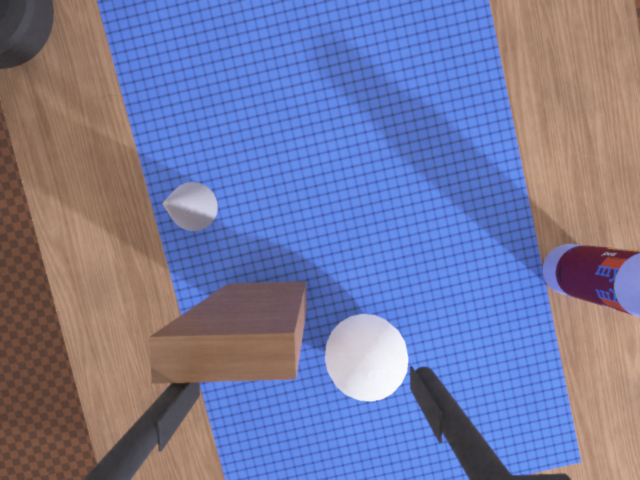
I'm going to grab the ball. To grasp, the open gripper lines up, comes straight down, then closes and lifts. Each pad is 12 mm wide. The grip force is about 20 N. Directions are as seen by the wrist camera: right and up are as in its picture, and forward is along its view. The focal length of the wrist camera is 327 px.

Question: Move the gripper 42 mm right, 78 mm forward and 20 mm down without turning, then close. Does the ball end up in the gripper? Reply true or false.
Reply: true
